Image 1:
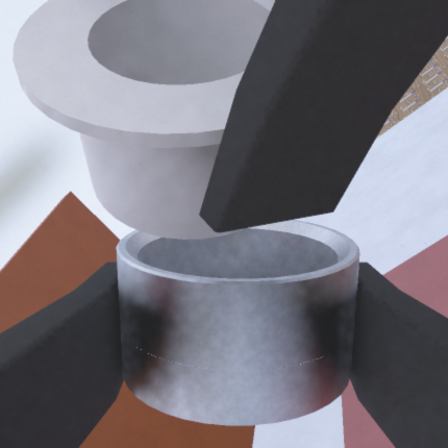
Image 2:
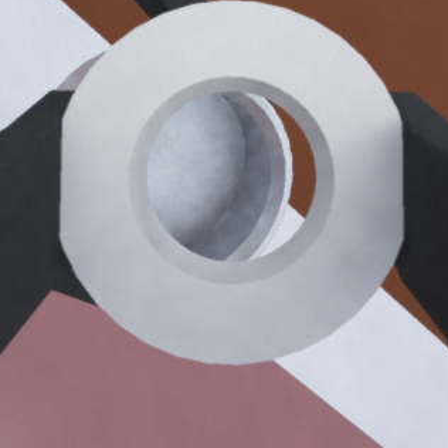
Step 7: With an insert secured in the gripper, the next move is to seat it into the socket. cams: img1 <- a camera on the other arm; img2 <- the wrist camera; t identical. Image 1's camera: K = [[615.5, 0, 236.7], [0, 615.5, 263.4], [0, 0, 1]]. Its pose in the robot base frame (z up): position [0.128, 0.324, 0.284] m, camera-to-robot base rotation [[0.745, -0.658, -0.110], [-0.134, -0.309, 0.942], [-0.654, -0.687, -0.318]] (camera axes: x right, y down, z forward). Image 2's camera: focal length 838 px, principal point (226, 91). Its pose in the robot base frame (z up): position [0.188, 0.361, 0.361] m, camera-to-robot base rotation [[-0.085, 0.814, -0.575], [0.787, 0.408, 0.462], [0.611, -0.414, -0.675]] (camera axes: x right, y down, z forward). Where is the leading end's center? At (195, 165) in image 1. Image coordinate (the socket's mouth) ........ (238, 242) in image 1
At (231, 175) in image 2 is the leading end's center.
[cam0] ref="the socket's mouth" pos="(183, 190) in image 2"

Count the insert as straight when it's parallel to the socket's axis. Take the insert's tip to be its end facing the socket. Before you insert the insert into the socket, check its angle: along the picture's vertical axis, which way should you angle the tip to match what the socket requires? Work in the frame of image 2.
Up
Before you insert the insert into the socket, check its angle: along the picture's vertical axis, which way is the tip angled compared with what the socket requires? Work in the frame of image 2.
Down
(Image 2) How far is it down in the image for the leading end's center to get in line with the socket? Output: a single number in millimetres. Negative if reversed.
7
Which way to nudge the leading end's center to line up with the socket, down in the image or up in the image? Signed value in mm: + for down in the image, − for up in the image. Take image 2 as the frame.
7
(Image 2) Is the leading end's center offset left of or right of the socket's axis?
right
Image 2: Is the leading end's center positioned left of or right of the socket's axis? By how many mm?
3 mm right
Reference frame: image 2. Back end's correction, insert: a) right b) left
a
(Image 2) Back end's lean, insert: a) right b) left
b
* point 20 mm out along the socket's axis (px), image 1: (239, 128)
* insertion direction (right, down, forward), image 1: [-0.01, 0.95, 0.31]
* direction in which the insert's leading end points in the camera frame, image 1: [0.01, 0.66, 0.75]
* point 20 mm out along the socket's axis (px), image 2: (230, 236)
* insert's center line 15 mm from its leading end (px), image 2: (231, 177)
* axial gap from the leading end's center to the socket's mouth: 14 mm
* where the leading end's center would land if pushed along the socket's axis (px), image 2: (198, 149)
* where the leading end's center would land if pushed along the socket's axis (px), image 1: (196, 245)
